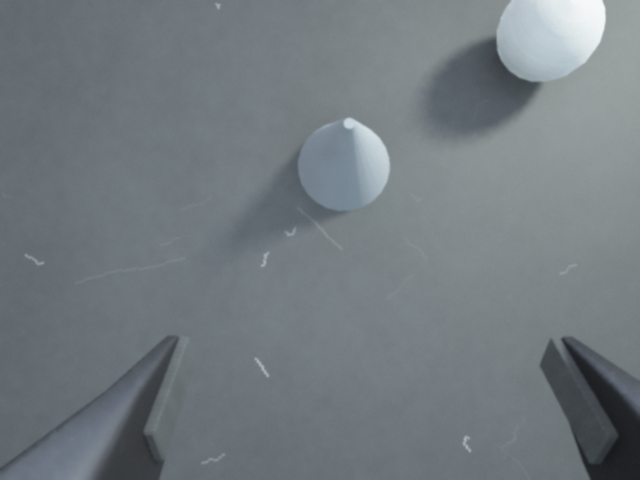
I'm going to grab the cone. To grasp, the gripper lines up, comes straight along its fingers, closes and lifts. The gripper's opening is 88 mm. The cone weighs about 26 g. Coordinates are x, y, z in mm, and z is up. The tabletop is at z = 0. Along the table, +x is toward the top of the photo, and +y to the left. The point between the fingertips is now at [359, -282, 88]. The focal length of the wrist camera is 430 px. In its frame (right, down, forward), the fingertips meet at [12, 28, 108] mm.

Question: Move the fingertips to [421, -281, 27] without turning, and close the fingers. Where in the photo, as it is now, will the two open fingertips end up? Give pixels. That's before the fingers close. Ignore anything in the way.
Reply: [241, 174] and [456, 173]

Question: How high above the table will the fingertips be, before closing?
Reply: 27 mm

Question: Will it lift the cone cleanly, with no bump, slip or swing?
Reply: No

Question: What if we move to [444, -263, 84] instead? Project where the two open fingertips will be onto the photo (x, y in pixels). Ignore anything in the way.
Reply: [142, 43] and [452, 41]

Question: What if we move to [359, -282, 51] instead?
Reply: [227, 333] and [487, 334]

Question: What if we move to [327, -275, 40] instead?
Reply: [212, 420] and [459, 422]

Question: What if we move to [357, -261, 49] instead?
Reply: [168, 339] and [424, 340]

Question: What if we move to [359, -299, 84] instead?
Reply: [261, 347] and [600, 348]

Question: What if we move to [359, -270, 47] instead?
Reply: [195, 332] and [449, 333]

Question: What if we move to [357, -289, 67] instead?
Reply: [239, 346] and [533, 347]
